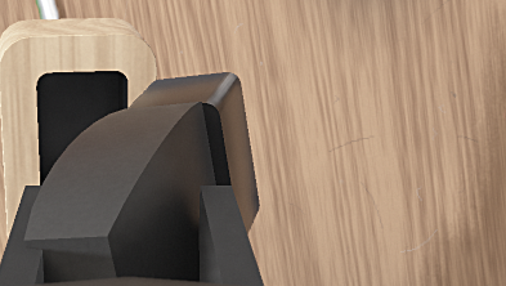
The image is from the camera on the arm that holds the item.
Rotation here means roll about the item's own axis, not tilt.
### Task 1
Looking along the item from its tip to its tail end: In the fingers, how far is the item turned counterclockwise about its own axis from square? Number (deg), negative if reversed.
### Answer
-12
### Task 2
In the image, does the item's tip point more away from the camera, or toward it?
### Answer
away
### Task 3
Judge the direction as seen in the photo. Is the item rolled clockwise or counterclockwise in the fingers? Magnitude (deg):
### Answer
counterclockwise, 12°
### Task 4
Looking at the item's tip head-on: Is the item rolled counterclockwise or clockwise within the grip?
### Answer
clockwise
